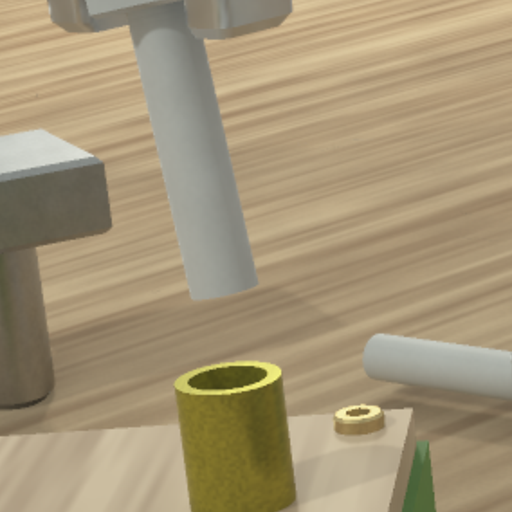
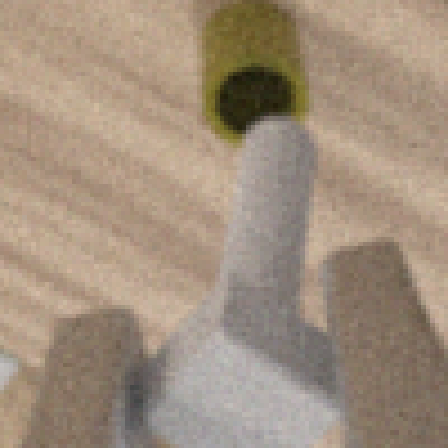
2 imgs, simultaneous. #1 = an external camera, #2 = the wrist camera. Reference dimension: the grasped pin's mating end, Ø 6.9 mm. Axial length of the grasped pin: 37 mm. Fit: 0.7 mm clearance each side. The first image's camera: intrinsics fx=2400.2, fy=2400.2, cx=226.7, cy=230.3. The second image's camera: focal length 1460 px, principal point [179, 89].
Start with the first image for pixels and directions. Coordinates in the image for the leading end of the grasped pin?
[224, 290]
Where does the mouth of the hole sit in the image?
[227, 377]
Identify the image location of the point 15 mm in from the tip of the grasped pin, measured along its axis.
[191, 144]
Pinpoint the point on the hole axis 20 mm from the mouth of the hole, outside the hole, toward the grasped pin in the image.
[203, 186]
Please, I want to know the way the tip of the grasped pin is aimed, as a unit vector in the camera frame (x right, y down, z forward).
[0.22, 0.97, 0.11]
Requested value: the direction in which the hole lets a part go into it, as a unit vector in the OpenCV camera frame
[0.12, 0.97, 0.23]
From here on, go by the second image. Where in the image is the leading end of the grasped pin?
[280, 149]
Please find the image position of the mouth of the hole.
[255, 102]
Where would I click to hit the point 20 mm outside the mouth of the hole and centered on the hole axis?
[266, 209]
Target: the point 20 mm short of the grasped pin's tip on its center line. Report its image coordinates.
[260, 279]
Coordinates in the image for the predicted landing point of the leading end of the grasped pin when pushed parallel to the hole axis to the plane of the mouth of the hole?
[274, 102]
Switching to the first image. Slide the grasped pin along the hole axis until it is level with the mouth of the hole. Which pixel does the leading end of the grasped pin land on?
[236, 381]
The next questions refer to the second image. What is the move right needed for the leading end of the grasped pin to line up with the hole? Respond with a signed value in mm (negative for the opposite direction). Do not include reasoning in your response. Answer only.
-1.9
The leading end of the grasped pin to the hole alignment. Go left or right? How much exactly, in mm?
1.9 mm left
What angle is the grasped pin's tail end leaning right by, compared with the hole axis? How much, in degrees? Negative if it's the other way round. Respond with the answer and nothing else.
-8
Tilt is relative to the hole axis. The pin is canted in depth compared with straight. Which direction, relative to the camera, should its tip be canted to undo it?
Away from the camera
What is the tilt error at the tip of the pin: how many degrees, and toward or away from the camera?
2° toward the camera
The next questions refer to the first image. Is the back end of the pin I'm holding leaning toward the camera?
No.
